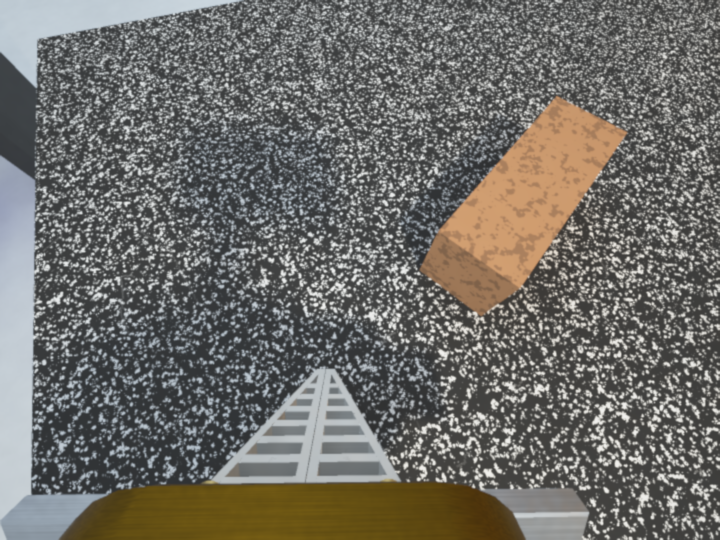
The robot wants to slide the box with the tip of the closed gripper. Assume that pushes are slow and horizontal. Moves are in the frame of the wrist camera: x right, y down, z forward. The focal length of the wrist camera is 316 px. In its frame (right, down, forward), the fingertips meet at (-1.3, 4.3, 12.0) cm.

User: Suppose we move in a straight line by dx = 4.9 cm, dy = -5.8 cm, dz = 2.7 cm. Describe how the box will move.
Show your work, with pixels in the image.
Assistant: The push goes from (326, 381) to (437, 237).
In the image, it goes mostly up.
The center of mass is at (519, 203). Projected to the push's height, it's at (510, 215).
The push's line passes left of the center of mass.
Pushing up, left of the center of mass, turns it clockwise.
Answer: It slides, and turns clockwise by about 10° (seen from above).

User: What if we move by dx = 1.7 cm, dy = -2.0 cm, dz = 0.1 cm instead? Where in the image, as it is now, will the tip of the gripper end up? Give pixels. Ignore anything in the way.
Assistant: (371, 329)

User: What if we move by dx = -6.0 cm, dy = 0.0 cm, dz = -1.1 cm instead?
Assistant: (149, 393)

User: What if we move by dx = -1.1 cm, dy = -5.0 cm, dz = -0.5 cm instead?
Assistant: (294, 250)

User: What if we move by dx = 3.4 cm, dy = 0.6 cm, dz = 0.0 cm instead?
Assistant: (415, 398)
